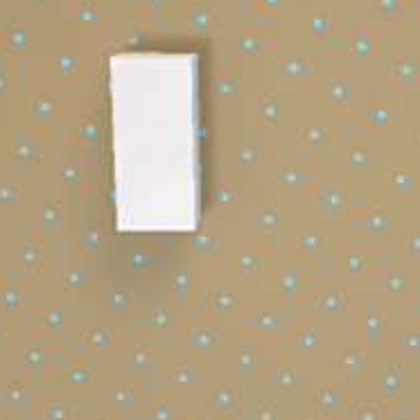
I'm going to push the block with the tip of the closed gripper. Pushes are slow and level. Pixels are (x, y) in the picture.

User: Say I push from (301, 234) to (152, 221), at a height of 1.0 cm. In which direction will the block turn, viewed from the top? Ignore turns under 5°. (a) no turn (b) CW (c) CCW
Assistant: b
